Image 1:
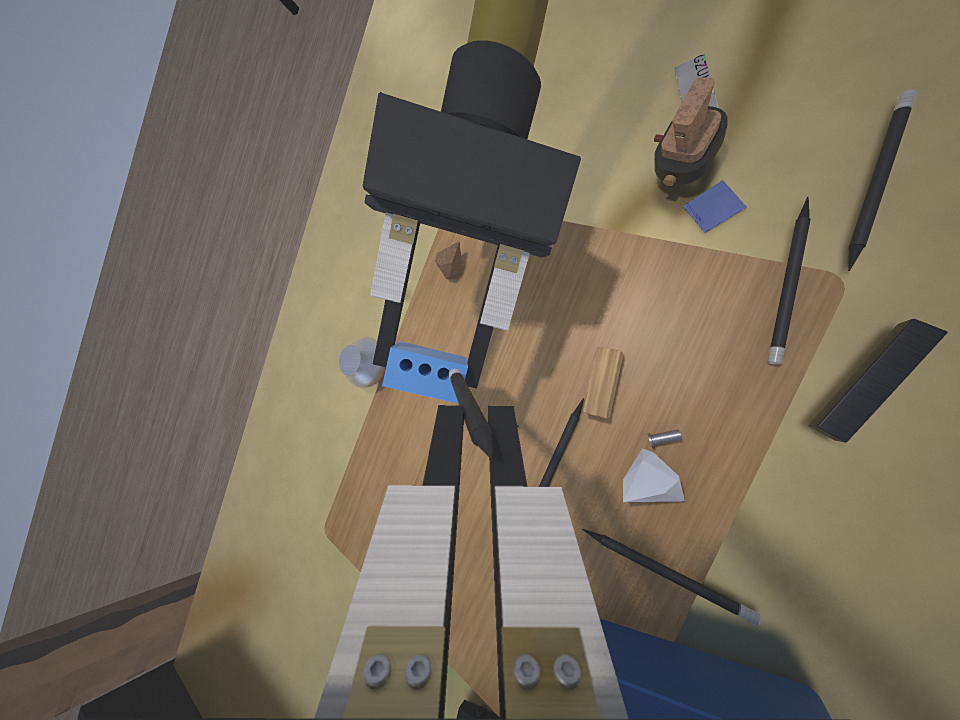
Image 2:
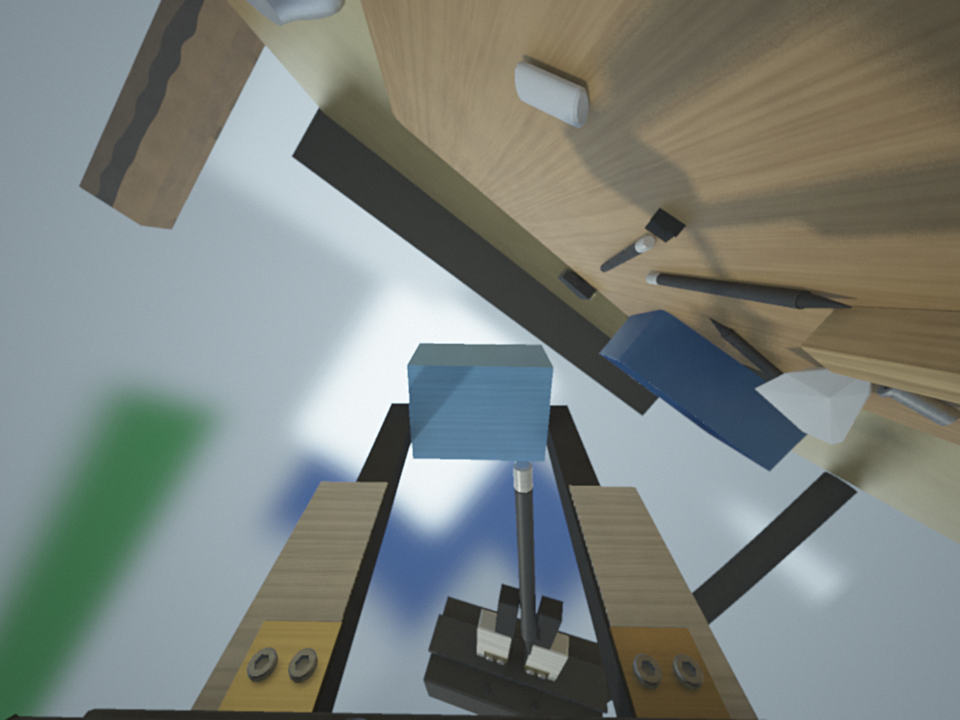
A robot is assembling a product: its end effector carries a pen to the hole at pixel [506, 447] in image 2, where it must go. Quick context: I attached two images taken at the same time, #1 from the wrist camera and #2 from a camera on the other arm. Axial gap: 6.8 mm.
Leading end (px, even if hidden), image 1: (454, 374)
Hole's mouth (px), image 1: (443, 373)
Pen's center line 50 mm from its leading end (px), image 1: (462, 392)
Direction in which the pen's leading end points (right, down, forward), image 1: [-0.16, -0.17, 0.97]
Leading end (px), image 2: (522, 463)
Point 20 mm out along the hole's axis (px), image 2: (504, 482)
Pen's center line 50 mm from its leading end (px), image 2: (525, 545)
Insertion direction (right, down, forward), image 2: [0.02, -0.94, -0.35]
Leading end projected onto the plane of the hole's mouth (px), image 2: (523, 451)
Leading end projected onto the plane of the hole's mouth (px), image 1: (454, 372)
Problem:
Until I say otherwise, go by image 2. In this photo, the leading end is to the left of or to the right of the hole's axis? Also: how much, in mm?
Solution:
Right, 8 mm
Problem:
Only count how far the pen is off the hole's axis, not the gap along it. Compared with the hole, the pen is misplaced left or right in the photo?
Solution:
Right
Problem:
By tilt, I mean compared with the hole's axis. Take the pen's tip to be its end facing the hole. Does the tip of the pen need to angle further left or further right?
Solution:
Further right
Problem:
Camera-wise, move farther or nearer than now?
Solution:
Farther
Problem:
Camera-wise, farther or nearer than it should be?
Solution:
Nearer
